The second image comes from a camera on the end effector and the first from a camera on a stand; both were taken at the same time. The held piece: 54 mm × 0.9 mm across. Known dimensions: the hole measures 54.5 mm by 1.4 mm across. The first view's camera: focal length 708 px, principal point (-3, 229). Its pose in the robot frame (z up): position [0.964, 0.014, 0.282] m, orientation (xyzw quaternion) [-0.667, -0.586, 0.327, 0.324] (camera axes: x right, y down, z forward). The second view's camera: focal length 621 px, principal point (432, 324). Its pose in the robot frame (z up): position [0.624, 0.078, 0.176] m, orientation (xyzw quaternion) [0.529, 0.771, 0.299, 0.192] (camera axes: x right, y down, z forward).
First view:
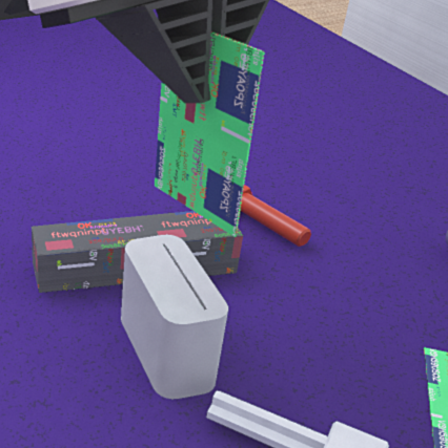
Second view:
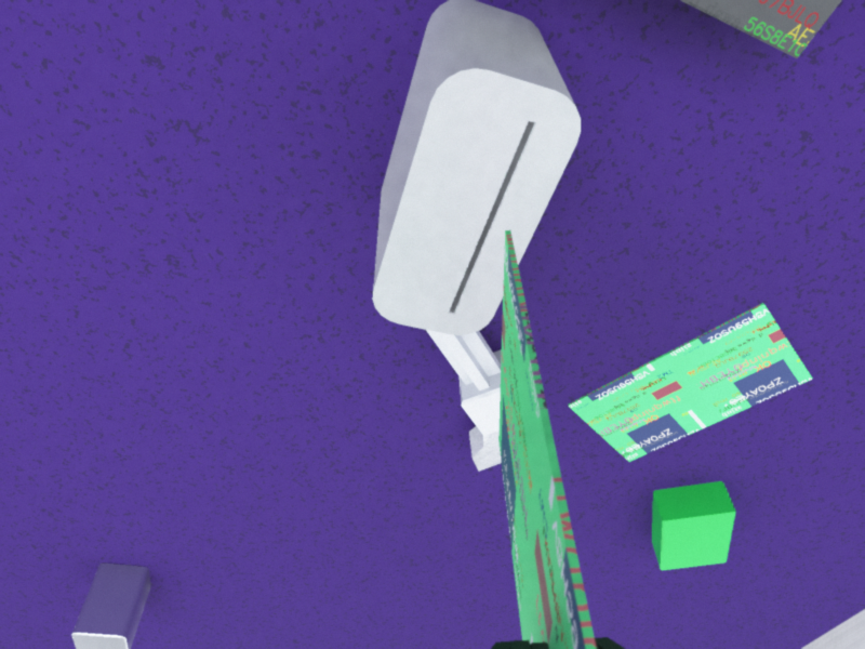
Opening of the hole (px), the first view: (183, 274)
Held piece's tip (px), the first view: (192, 209)
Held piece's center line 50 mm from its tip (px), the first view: (203, 113)
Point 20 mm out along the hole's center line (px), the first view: (187, 242)
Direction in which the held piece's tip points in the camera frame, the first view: [0.07, 0.82, 0.57]
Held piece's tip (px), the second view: (503, 350)
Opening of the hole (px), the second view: (487, 228)
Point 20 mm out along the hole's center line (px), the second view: (495, 280)
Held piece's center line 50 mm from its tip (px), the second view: (543, 617)
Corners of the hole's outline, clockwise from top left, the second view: (527, 125), (533, 127), (455, 310), (450, 309)
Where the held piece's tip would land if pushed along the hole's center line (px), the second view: (485, 233)
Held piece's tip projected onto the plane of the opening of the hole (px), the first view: (184, 275)
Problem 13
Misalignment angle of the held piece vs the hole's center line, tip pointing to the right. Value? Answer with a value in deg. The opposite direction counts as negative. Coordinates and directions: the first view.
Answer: 1
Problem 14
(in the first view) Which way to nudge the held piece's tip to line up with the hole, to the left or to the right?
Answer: Left
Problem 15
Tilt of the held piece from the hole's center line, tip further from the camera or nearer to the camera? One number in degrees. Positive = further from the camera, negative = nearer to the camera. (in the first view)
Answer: 0
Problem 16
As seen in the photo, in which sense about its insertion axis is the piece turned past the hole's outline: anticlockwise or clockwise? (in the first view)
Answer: anticlockwise
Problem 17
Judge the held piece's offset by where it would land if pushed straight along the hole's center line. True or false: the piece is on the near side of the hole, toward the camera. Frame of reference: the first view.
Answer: True
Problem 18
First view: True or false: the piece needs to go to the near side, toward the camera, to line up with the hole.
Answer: False
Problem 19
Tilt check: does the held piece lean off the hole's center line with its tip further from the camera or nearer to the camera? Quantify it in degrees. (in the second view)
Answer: Further, 1 deg
